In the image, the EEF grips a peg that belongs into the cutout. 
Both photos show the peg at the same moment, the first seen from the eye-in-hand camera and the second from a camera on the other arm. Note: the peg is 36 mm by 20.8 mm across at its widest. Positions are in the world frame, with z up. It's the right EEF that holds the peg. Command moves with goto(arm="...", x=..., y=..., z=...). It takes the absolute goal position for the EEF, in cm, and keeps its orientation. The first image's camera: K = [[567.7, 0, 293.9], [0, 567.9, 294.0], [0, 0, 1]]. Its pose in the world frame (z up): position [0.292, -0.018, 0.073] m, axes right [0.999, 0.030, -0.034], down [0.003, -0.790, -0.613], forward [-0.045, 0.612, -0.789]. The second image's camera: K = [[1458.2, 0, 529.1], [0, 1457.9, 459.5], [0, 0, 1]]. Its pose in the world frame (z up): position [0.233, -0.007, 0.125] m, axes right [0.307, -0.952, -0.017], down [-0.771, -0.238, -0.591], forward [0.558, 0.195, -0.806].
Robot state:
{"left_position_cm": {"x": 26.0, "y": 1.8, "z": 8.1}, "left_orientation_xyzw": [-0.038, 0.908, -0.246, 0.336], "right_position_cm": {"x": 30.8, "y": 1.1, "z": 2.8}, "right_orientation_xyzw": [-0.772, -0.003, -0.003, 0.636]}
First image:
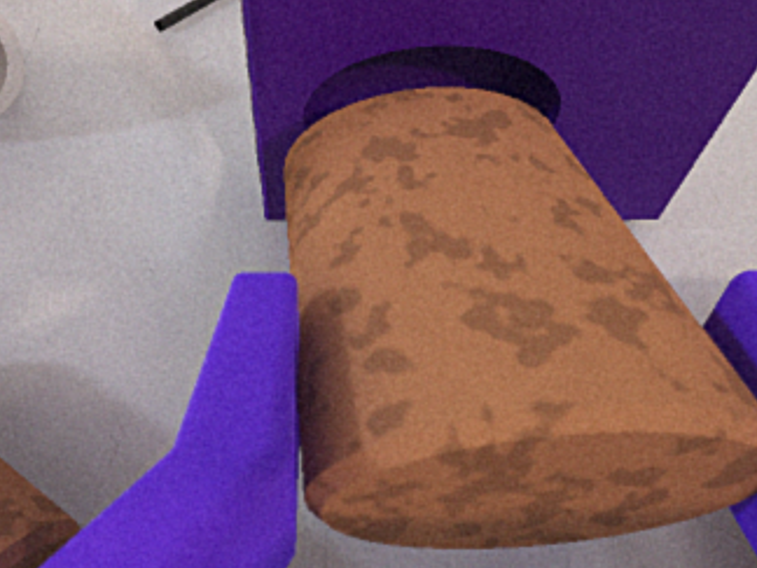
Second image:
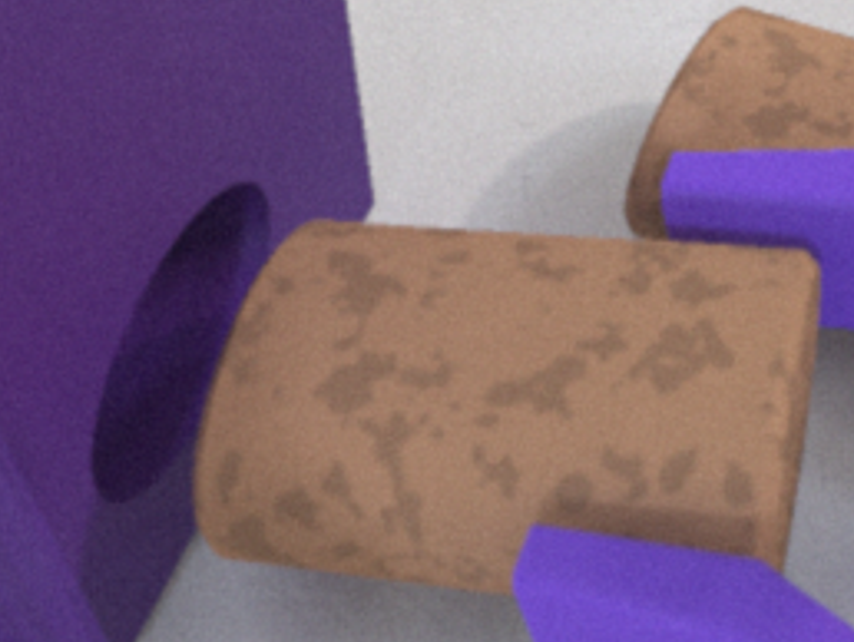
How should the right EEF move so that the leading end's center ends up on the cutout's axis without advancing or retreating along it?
goto(arm="right", x=31.1, y=1.1, z=2.8)

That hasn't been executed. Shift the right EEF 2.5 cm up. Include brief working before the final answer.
Now at {"x": 30.8, "y": 1.1, "z": 2.8}
Move by {"x": 0.0, "y": 0.0, "z": 2.5}
x: 30.8 + 0.0 = 30.8
y: 1.1 + 0.0 = 1.1
z: 2.8 + 2.5 = 5.3
So: goto(arm="right", x=30.8, y=1.1, z=5.3)
